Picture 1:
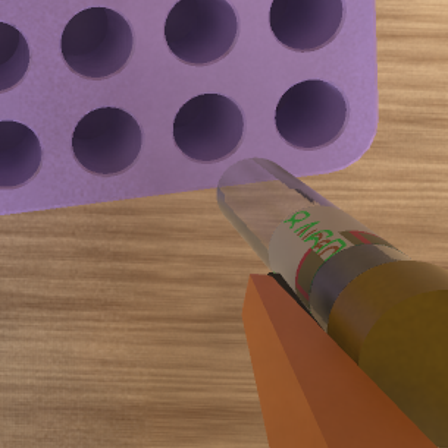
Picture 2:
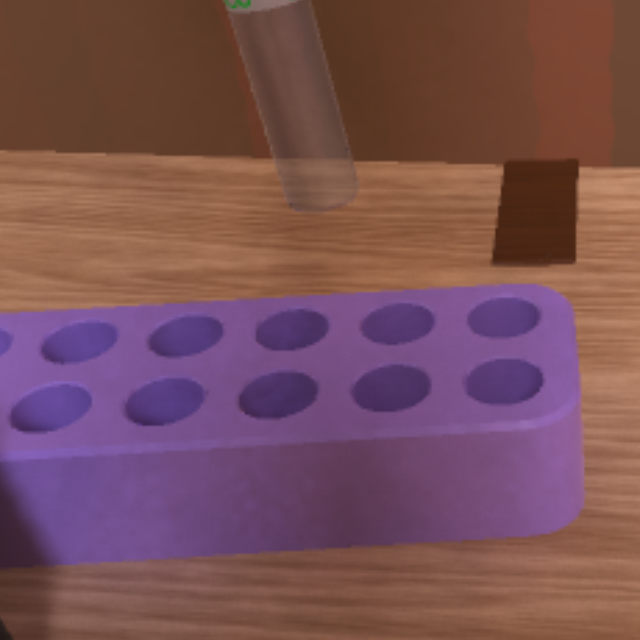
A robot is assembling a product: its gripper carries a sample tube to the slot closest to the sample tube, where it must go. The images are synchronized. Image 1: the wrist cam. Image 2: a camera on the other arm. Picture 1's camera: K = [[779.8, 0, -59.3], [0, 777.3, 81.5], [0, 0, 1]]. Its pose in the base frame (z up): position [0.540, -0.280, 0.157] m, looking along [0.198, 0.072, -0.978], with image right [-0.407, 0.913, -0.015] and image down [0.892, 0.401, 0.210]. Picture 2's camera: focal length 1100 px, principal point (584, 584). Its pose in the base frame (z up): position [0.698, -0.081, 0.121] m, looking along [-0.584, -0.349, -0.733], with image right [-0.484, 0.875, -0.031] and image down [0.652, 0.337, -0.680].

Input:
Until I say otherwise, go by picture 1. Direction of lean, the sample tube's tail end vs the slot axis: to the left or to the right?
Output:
left
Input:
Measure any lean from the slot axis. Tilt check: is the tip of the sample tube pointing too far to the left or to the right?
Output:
right
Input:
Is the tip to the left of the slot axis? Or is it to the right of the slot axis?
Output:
left
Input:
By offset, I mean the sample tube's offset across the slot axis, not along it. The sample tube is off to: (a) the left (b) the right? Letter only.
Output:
a
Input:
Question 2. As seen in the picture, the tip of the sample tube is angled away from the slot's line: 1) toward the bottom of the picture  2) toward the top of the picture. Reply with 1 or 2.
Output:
1
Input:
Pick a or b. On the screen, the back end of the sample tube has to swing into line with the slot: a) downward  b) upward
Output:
a
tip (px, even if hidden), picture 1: (253, 192)
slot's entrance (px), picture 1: (208, 128)
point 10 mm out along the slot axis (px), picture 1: (223, 140)
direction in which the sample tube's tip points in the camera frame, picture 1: [0.12, -0.11, 0.99]
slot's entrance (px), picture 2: (391, 386)
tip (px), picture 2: (324, 199)
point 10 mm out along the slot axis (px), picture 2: (383, 344)
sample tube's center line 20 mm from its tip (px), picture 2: (290, 81)
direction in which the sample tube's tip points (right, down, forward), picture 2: [0.13, 0.75, 0.65]
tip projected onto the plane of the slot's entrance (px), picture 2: (365, 386)
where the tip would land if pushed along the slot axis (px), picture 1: (185, 130)
